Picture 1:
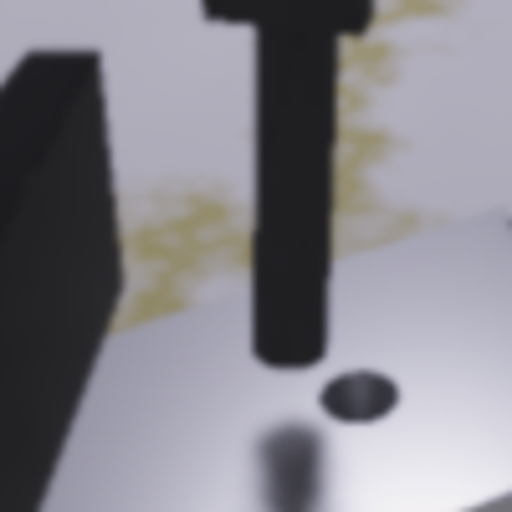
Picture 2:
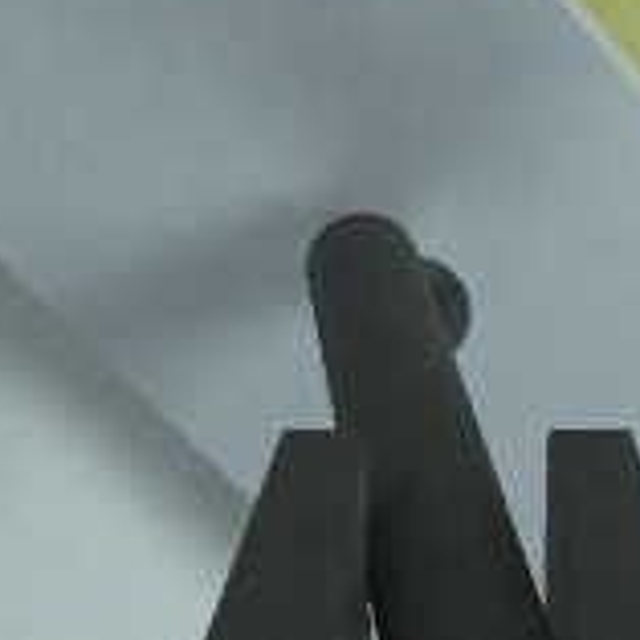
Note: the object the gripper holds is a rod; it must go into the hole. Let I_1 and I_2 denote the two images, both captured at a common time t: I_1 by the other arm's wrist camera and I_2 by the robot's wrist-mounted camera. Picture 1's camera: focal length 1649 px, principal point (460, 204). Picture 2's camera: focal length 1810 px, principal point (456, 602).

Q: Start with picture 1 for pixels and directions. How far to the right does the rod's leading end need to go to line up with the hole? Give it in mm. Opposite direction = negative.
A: +9.6

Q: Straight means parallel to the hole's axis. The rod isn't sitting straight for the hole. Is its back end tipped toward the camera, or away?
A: Away

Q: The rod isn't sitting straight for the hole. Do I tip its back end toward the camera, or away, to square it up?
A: Toward

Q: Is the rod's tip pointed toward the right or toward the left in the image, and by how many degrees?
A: Toward the left, 5°

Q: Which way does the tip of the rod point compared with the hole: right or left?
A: Left

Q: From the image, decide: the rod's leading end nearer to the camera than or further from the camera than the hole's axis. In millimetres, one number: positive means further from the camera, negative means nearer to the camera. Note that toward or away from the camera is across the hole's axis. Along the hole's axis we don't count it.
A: -1.6

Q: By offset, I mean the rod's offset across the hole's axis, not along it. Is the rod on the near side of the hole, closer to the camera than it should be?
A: Yes

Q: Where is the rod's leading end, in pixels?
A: (290, 349)

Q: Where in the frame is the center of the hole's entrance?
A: (359, 397)

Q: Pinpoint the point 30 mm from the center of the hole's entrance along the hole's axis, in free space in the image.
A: (349, 235)

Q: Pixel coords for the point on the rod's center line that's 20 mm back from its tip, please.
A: (292, 229)

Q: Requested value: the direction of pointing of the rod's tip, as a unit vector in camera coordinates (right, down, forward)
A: [-0.07, 0.86, 0.50]

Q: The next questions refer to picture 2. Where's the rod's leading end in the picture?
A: (362, 268)

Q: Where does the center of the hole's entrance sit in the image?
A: (412, 313)

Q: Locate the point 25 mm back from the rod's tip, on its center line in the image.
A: (391, 372)

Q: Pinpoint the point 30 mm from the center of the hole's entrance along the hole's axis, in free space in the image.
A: (414, 420)

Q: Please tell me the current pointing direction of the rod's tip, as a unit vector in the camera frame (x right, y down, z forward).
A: [-0.14, -0.50, 0.85]

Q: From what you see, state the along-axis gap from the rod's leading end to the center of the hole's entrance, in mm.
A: 11.8

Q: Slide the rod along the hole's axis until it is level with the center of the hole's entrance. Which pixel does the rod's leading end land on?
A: (364, 234)

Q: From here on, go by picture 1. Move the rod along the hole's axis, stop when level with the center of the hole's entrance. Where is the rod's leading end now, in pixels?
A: (295, 409)
